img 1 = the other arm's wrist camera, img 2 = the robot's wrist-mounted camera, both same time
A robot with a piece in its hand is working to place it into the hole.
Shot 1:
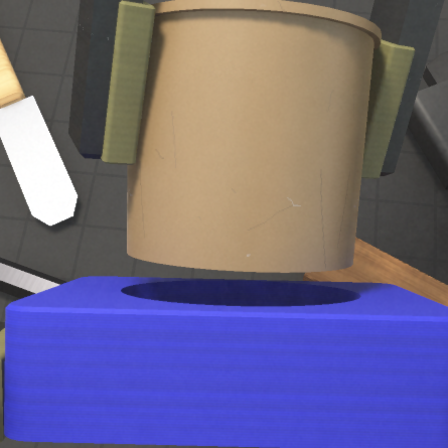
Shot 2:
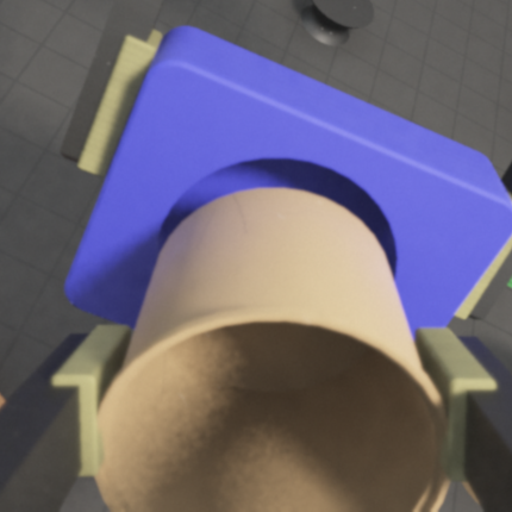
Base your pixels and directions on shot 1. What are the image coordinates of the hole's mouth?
[240, 291]

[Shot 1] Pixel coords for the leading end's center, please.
[239, 256]

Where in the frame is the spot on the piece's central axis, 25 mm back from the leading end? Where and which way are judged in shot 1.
[245, 151]

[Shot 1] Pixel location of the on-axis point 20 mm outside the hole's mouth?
[242, 206]

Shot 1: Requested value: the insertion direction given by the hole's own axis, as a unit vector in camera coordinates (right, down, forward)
[-0.02, 1.00, 0.03]

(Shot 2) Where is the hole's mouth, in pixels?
[275, 266]

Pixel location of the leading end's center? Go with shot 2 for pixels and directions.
[271, 297]

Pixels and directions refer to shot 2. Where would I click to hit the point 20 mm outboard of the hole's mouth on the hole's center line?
[275, 319]

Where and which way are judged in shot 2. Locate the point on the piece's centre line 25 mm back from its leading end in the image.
[271, 364]

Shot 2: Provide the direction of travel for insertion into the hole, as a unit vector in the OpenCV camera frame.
[0.03, -0.51, 0.86]

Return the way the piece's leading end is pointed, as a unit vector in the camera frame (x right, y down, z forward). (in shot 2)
[0.03, -0.45, 0.89]

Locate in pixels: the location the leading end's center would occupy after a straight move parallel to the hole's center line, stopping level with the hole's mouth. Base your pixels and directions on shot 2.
[271, 276]

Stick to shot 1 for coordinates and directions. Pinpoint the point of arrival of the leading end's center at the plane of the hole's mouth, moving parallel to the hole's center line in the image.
[239, 289]

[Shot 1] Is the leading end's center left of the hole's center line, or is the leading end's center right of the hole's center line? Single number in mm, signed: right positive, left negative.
-0.4

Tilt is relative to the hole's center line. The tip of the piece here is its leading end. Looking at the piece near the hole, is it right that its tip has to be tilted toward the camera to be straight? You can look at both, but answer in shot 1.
Yes

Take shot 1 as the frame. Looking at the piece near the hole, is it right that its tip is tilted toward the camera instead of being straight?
No

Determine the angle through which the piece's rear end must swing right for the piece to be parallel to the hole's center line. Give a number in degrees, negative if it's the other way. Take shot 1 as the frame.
-2

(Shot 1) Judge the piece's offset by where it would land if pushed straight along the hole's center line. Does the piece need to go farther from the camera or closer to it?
Closer to the camera, by 2.9 mm.

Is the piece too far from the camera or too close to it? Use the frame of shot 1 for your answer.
Too far from the camera, by 2.9 mm.

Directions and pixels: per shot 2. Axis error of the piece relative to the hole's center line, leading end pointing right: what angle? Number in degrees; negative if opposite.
0
